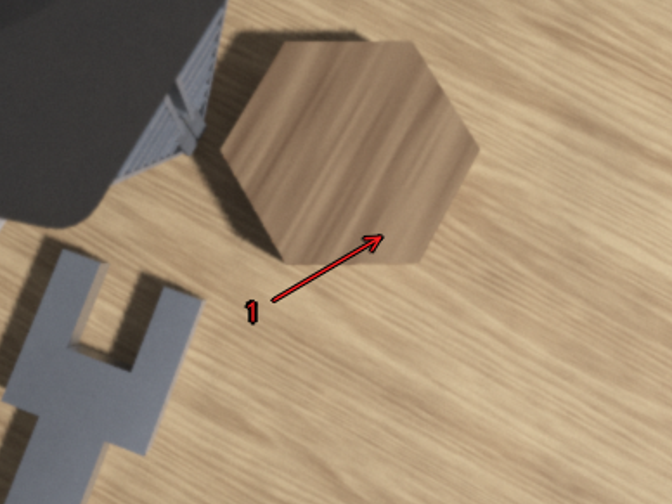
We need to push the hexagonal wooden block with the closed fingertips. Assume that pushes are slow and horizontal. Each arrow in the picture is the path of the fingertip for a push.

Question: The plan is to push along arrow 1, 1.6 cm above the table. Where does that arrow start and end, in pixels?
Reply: From (273, 300) to (380, 237)

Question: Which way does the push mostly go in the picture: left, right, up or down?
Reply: right

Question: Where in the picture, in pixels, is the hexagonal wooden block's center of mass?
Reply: (347, 155)

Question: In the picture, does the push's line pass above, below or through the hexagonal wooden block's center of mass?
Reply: Below it

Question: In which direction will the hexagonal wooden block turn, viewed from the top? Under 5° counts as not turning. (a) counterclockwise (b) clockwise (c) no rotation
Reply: a
